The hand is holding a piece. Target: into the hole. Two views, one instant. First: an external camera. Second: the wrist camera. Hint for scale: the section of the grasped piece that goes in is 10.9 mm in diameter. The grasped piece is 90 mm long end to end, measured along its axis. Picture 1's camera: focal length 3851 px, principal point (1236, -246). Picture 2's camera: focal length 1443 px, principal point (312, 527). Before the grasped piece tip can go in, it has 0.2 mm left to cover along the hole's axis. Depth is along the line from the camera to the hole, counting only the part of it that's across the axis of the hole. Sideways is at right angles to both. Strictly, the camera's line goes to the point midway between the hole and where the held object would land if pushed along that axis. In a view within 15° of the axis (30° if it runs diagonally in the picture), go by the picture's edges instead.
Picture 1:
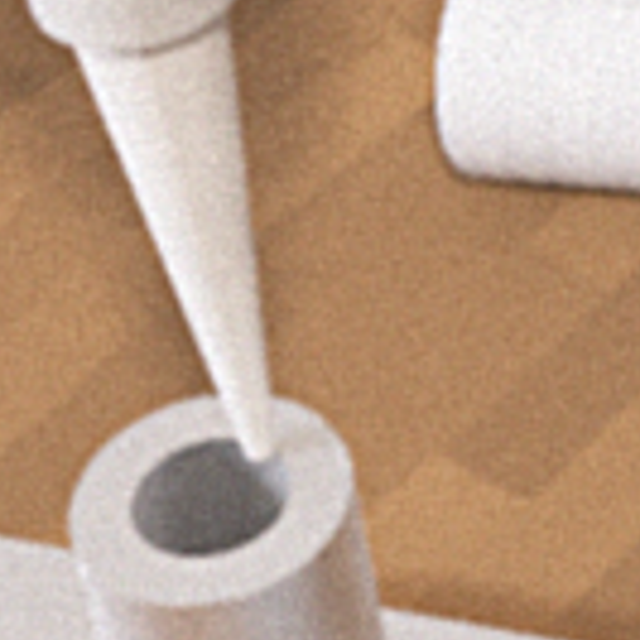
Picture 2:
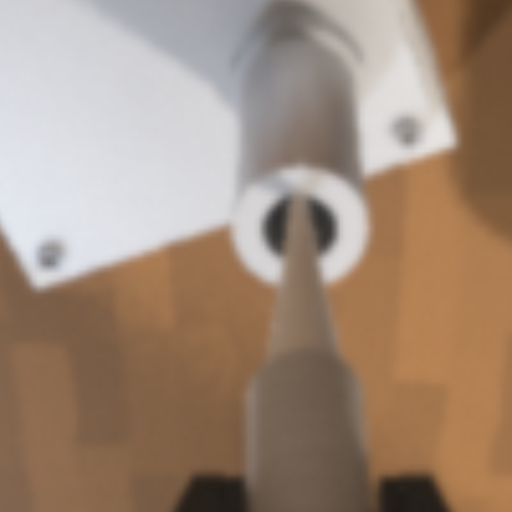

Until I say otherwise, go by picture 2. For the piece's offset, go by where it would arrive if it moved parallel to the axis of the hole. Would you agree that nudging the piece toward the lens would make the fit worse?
Yes

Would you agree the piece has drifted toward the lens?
Yes

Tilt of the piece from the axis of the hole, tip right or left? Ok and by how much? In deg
0.8° left

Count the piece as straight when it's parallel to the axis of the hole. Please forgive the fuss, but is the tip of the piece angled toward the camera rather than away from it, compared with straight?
Yes

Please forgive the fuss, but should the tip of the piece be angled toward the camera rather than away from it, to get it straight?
No
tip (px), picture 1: (260, 449)
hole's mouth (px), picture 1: (211, 496)
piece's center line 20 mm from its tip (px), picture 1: (214, 269)
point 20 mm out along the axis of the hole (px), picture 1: (166, 310)
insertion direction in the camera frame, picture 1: [0.00, 0.79, 0.61]
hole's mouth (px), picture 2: (300, 229)
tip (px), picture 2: (298, 198)
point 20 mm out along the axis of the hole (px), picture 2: (300, 298)
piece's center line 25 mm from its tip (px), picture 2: (302, 289)
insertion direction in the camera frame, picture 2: [-0.01, -0.65, 0.76]
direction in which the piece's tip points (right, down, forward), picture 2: [-0.02, -0.68, 0.74]
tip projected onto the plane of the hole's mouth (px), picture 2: (298, 197)
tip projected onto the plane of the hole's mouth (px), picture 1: (261, 450)

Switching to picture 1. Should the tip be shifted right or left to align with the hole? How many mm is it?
4 mm left

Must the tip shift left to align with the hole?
yes

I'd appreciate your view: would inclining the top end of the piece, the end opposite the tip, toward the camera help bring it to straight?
No
